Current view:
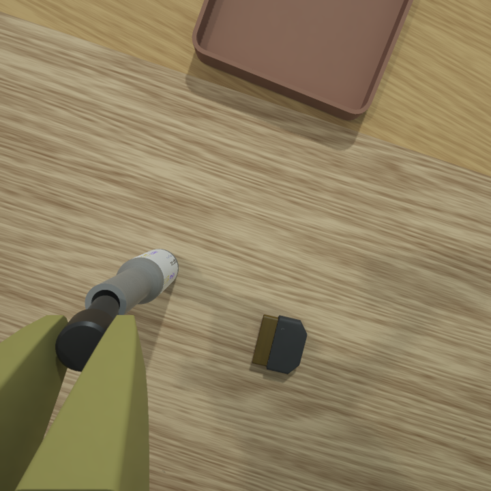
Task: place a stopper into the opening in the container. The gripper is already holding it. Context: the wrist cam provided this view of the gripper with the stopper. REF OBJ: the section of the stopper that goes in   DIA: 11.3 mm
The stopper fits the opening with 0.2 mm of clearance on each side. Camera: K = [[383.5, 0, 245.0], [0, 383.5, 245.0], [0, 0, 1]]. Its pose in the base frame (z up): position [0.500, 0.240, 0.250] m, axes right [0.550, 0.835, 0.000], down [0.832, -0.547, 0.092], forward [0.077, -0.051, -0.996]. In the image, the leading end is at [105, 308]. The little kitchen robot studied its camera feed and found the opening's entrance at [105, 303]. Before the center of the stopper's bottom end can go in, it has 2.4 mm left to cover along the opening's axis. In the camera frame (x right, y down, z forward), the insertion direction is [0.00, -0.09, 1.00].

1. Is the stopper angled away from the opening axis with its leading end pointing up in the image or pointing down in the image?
up

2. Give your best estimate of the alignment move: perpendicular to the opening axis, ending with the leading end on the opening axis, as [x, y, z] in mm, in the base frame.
[-1.4, 0.1, 0.0]

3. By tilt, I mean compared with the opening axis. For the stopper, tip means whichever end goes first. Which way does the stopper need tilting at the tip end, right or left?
Right

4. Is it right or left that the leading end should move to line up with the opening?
left

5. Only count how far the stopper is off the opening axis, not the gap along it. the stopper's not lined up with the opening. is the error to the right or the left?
to the right

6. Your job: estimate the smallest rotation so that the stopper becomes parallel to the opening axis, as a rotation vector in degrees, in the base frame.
[8, -8, 0]

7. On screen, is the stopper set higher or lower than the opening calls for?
lower

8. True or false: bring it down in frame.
False

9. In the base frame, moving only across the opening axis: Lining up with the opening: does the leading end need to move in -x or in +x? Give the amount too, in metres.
0.001 m -x
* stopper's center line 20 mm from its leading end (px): [95, 325]
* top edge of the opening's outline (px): [105, 289]
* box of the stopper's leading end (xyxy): [91, 295, 119, 321]
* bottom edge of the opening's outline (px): [106, 318]
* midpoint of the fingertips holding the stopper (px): [95, 328]
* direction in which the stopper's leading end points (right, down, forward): [-0.19, -0.14, 0.97]
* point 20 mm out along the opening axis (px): [84, 317]
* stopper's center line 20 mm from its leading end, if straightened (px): [84, 323]
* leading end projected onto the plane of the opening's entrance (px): [107, 306]
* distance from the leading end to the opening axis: 0.001 m
